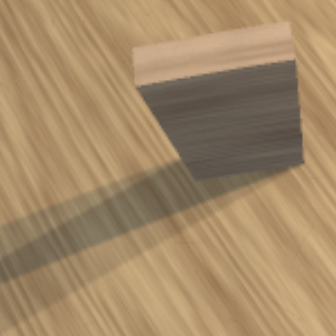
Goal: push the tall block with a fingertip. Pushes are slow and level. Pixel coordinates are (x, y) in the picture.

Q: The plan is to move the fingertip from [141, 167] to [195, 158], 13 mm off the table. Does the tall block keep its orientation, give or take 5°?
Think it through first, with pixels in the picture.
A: In the picture, it goes mostly right.
The center of mass is at [233, 115]. Projected to the push's height, it's at [245, 150].
The push's line passes through the center of mass.
Pushing right, through the center of mass, slides it with almost no turn.
Answer: Yes.
